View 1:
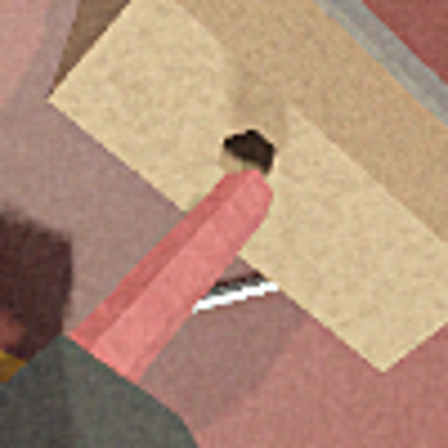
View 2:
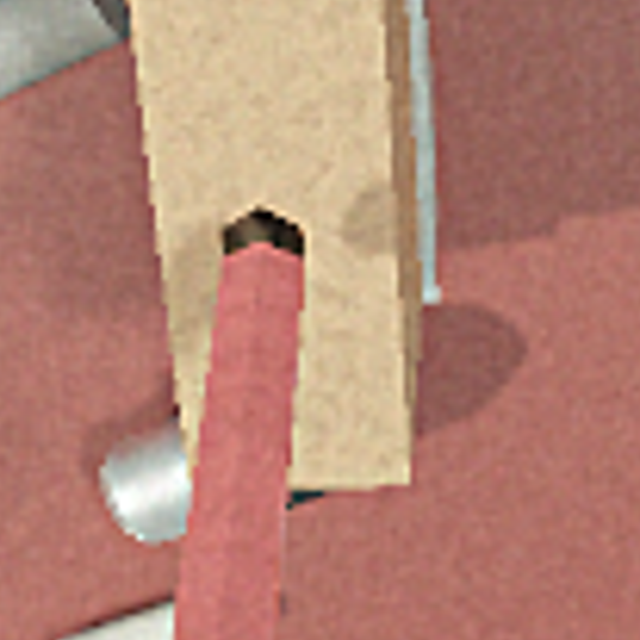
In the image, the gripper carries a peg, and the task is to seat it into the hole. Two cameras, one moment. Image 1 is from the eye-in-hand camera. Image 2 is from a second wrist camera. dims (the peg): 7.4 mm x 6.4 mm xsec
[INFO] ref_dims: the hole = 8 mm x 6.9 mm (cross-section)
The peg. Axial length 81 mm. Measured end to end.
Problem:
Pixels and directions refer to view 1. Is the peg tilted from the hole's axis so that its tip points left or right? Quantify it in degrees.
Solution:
Right, 14°
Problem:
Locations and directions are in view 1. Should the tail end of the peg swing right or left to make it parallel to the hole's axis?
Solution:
Right
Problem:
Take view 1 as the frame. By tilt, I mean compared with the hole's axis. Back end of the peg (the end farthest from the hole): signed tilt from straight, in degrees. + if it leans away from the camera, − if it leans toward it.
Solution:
-12°
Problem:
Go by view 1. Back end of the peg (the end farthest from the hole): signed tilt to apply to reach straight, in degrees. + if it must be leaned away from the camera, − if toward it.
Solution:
12°
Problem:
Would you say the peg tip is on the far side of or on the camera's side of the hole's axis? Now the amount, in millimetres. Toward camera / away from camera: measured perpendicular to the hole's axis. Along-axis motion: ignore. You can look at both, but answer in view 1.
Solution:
Far side, 1.4 mm
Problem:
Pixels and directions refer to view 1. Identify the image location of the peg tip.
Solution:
[246, 196]
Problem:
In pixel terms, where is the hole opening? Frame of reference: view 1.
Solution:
[246, 157]
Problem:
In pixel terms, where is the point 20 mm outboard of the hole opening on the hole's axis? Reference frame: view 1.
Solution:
[242, 239]
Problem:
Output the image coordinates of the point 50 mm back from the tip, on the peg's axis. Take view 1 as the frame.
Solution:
[107, 354]
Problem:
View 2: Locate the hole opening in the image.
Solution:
[263, 249]
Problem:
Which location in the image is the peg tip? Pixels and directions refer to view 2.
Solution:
[263, 276]
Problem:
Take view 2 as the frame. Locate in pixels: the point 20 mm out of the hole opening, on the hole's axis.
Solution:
[233, 358]
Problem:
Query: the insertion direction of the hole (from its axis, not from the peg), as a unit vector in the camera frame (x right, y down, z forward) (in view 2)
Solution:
[-0.03, -0.44, 0.90]
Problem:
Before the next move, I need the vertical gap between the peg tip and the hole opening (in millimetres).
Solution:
7.6 mm
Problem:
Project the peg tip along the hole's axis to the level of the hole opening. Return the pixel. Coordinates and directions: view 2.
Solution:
[273, 238]
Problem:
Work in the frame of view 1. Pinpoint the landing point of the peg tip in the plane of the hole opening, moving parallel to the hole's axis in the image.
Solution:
[247, 167]
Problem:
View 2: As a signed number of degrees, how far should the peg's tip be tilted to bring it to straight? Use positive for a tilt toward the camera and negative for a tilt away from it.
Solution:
-17°
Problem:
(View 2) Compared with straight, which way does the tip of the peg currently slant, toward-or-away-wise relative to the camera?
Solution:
Toward the camera
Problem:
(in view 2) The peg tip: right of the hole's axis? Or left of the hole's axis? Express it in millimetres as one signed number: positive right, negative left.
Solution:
0.6
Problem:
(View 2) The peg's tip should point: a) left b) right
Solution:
b
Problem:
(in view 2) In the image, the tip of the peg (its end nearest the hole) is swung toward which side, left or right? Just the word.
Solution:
left
